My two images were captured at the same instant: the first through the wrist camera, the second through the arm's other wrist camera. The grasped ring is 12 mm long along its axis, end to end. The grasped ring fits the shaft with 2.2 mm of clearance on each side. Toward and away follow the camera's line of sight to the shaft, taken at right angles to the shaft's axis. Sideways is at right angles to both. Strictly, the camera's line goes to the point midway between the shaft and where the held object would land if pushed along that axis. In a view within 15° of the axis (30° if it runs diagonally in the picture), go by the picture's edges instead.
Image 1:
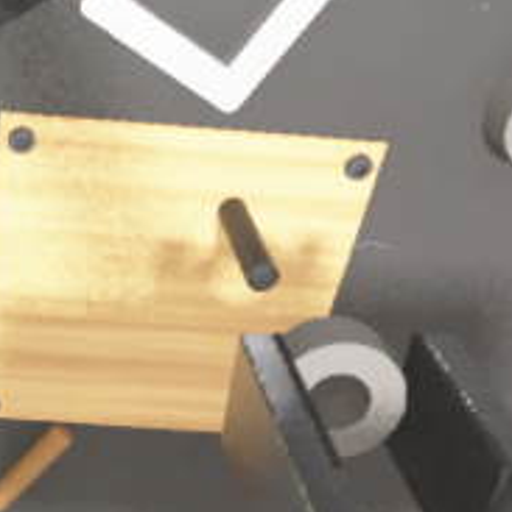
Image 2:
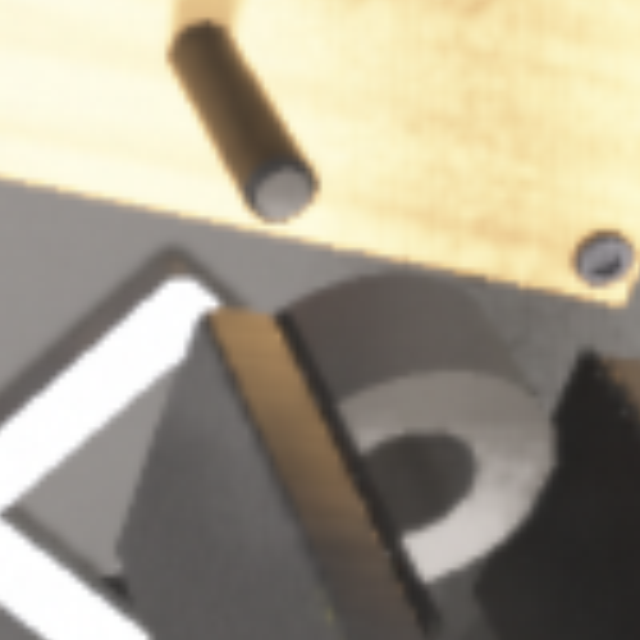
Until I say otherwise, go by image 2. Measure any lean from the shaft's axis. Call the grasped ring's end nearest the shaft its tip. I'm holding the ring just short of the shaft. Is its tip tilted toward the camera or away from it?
Toward the camera.

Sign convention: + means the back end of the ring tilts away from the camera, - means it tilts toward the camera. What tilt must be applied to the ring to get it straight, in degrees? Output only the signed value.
-10

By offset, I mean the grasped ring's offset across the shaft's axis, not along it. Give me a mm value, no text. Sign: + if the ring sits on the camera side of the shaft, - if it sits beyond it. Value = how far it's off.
2

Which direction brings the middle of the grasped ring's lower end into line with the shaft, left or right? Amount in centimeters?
Right, 0.3 cm

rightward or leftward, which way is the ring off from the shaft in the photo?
leftward

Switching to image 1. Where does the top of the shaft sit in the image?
x=263, y=280

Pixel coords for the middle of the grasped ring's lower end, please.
x=324, y=371

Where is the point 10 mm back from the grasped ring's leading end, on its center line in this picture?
x=335, y=396

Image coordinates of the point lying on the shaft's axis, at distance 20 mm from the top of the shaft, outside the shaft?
x=286, y=330

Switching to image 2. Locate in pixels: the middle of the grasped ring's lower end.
x=352, y=383

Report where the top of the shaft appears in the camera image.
x=283, y=195

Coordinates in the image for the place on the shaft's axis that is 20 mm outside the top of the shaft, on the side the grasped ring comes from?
x=344, y=299

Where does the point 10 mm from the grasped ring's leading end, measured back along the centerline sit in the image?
x=394, y=465

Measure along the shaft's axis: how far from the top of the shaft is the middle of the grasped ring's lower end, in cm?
3.5 cm

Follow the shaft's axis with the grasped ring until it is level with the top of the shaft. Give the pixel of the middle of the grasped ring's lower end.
x=246, y=192

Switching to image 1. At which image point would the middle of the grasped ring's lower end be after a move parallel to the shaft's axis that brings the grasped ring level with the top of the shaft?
x=280, y=279
